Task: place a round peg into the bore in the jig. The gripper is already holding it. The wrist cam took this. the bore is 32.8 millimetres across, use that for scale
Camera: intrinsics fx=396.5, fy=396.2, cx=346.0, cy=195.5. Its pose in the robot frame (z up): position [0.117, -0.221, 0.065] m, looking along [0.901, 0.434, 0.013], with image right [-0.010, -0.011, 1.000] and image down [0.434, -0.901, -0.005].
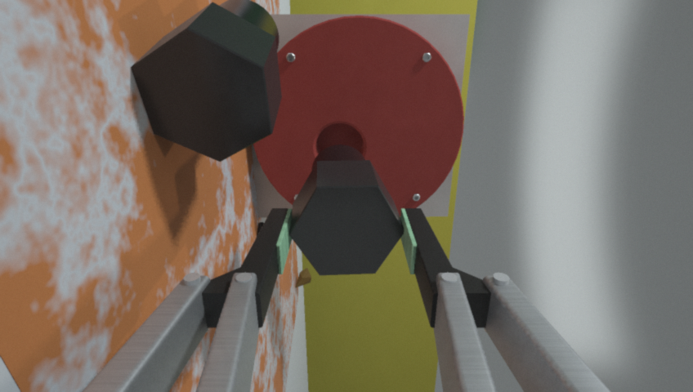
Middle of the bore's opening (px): (339, 147)
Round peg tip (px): (339, 171)
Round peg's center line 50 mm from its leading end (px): (344, 211)
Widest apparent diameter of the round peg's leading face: 56 px
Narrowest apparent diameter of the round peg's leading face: 52 px
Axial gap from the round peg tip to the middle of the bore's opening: 50 mm
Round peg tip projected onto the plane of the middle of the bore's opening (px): (339, 147)
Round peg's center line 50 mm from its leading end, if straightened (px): (339, 209)

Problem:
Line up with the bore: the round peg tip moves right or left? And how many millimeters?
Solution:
0 mm

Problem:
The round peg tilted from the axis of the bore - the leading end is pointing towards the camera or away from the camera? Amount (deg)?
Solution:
Towards, 2°

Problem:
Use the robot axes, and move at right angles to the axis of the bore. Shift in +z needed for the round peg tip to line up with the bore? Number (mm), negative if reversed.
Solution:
0

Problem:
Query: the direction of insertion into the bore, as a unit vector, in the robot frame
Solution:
[0.66, 0.75, 0.00]

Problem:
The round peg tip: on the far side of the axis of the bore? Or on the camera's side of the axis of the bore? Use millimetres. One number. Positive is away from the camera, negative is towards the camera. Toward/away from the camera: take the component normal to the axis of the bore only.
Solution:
0

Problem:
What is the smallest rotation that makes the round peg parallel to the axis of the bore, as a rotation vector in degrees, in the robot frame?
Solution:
[2, -2, -2]

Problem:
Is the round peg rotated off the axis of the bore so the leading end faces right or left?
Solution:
Left

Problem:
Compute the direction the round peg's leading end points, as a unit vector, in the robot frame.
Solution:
[0.64, 0.77, -0.05]
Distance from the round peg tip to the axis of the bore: 0 mm
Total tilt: 3°
